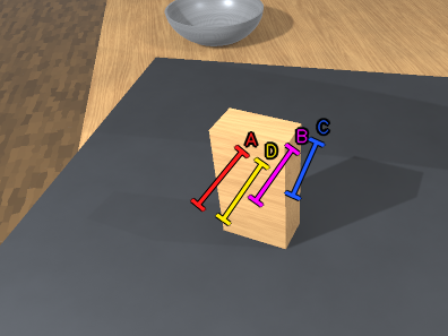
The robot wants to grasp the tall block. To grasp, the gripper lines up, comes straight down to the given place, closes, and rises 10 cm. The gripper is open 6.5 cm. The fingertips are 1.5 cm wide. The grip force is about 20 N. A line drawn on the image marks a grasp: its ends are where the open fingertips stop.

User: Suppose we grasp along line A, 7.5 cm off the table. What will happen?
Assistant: A finger hits the tall block on the way in.
